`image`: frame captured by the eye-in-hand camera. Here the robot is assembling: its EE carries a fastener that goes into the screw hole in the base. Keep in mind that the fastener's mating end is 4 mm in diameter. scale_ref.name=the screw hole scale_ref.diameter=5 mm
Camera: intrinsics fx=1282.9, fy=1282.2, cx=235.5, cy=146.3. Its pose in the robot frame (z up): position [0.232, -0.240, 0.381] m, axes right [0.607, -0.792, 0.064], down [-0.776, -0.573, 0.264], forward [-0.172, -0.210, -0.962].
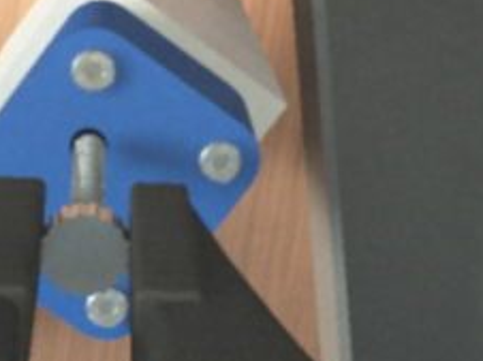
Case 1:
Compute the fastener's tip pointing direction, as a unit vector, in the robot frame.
[0.05, 0.07, -1.00]
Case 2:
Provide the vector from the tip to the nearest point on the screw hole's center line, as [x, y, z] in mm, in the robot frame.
[-0.7, -0.2, 0.0]
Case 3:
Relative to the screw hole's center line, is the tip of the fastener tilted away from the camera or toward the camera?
toward
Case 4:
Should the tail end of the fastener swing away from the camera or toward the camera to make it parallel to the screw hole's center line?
toward
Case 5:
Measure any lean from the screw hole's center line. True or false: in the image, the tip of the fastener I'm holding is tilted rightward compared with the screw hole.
False
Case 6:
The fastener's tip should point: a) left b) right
b
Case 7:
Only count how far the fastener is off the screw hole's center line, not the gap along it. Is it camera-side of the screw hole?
Yes.
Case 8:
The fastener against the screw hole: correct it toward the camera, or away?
away
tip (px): x=89, y=148
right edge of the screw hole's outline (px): x=107, y=149
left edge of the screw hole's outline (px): x=69, y=143
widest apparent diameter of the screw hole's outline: 38 px
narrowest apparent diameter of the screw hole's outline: 36 px
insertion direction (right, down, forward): [-0.06, -0.26, 0.96]
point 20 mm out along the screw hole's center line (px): x=80, y=191
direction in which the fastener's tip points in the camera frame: [-0.09, -0.34, 0.94]
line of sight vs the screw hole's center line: 16°
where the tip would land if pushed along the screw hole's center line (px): x=91, y=141
